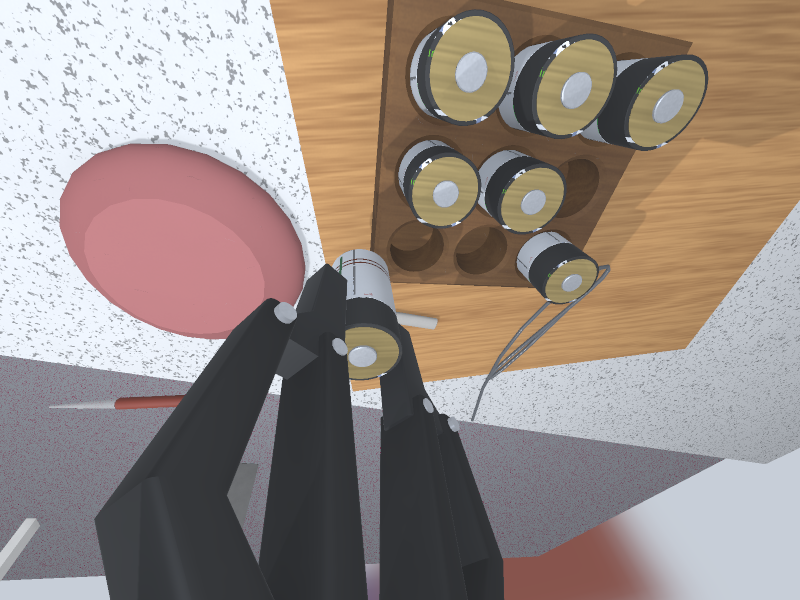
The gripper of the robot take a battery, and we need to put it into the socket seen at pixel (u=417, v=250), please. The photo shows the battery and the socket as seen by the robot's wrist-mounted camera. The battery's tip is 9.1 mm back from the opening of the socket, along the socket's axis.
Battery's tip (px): [360, 274]
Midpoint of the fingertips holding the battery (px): [362, 309]
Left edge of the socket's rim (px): [391, 255]
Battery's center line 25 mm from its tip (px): [361, 307]
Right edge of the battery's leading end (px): [387, 268]
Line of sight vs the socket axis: 28°
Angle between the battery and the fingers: 0°
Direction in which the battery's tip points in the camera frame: [-0.13, -0.59, 0.80]
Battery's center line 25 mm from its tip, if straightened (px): [361, 307]
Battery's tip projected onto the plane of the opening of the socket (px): [359, 264]
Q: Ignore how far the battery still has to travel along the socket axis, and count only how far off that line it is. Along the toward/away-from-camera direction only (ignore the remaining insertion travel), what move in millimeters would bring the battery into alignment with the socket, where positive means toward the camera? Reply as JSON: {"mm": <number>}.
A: {"mm": 2}
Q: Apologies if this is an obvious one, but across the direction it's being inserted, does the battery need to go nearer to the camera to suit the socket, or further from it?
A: nearer
